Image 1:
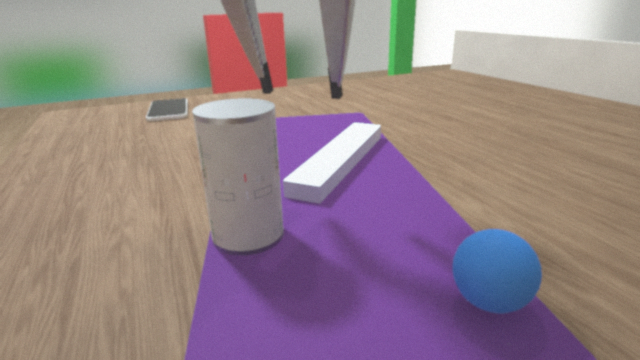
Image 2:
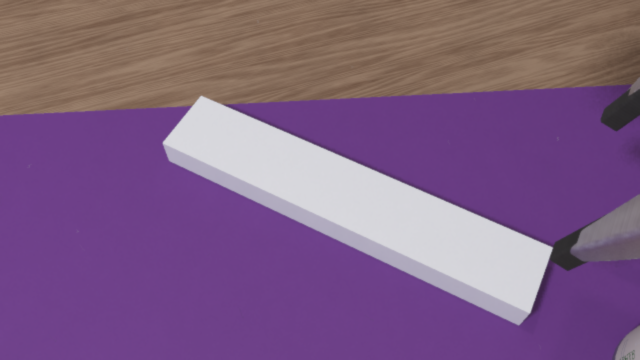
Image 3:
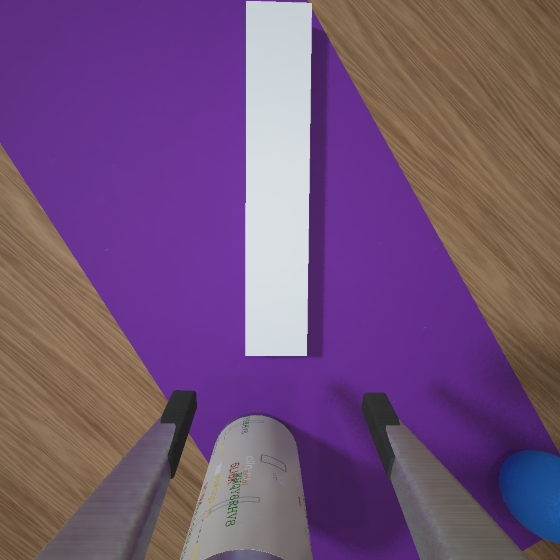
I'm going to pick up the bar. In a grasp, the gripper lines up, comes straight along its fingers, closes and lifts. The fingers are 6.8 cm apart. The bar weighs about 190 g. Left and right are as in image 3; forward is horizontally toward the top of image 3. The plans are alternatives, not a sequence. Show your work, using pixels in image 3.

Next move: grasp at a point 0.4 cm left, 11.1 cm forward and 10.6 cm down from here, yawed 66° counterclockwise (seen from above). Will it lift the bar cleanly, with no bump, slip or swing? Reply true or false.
Open fingertips: (251, 230) and (290, 145)
Their height above the table: 0.8 cm
Way in: a finger hits the bar at (254, 243).
Answer: false

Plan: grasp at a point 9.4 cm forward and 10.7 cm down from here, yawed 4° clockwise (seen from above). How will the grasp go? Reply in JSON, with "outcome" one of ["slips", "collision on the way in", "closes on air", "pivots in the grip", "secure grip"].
Open fingertips: (229, 206) and (321, 215)
Their height above the table: 0.7 cm
Way in: clear.
The fingers overlap it by 1.5 cm from their tips.
Width at the pads: 4.4 cm
Once gripped, the pads press on it about 5° from head-on.
Weight: about 190 g
Center of mass: (277, 188)
The pads can hold that.
Answer: {"outcome": "secure grip"}
